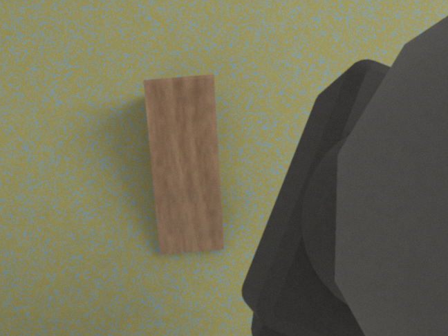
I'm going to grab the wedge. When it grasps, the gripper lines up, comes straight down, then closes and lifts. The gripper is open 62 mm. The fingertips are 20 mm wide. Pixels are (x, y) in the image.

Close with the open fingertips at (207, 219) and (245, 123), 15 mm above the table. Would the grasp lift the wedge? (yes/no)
no
